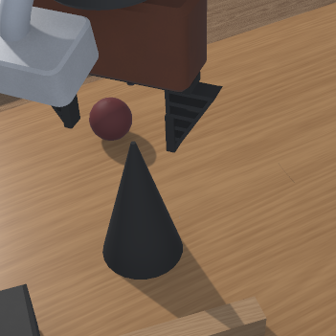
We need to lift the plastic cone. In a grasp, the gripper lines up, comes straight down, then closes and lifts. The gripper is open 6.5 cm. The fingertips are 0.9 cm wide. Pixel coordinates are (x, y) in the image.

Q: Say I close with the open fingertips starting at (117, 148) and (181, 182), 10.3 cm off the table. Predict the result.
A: It's held firmly, and lifts cleanly.
